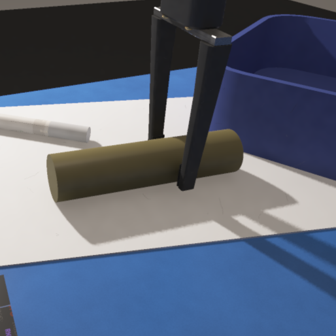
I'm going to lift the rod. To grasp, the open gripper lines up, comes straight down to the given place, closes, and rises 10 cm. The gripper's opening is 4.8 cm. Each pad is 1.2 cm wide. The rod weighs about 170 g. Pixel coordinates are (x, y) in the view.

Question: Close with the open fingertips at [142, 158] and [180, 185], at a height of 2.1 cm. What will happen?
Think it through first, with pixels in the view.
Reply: Way in: a finger hits the rod at [138, 142].
Answer: A finger hits the rod on the way in.
